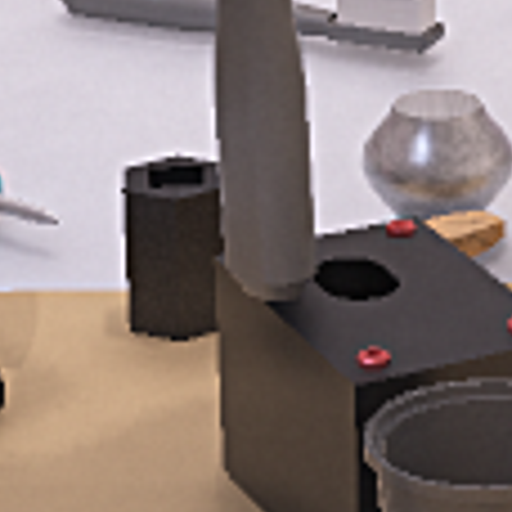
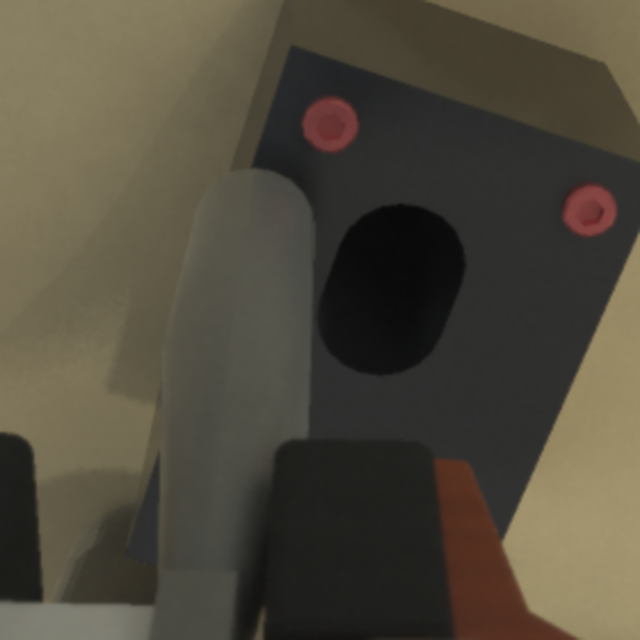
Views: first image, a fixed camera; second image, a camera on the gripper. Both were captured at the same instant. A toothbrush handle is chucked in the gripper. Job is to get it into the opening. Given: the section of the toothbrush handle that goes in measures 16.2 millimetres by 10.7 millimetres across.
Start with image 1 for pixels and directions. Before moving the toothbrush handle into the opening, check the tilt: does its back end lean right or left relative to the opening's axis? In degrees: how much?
left, 2°

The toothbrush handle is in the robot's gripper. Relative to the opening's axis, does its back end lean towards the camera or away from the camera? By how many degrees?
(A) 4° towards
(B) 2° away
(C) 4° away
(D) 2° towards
B

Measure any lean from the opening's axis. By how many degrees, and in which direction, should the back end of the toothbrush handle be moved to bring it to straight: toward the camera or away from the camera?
2°, toward the camera

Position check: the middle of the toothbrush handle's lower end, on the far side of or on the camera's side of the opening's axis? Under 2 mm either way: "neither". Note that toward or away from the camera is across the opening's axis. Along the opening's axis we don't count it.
camera's side

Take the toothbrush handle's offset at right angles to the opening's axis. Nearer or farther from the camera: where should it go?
farther

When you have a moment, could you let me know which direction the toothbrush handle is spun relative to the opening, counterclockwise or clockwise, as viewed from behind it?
Counterclockwise

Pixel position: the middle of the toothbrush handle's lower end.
(273, 291)

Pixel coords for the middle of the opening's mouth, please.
(354, 278)

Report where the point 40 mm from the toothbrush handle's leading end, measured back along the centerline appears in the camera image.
(257, 48)

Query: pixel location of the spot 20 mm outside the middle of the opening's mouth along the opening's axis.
(351, 161)

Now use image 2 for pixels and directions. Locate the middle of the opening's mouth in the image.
(390, 291)

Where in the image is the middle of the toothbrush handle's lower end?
(256, 241)

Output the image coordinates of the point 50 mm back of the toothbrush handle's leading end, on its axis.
(223, 483)

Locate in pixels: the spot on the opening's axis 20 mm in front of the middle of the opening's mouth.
(398, 382)

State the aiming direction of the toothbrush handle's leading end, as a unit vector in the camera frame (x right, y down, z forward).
[-0.01, -0.43, 0.90]

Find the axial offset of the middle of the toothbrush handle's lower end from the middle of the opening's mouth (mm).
0 mm

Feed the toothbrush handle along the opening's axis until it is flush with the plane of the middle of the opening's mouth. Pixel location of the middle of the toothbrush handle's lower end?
(256, 240)

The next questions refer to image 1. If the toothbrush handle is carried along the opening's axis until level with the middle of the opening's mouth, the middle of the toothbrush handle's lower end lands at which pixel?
(273, 293)

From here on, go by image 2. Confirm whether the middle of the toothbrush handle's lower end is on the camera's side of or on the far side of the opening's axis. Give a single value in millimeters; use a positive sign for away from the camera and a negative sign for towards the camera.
-5

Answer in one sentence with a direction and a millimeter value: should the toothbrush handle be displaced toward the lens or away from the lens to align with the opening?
It should be displaced 5 mm away from the lens.
